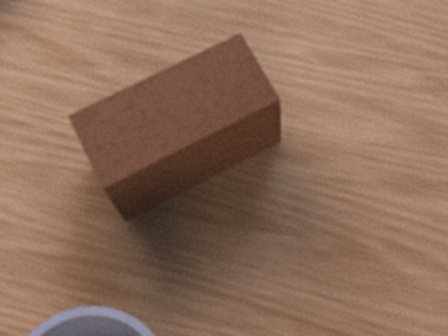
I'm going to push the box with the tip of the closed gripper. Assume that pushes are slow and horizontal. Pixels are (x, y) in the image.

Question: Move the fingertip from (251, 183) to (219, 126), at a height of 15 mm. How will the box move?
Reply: It slides, and turns counterclockwise by about 25° (seen from above).
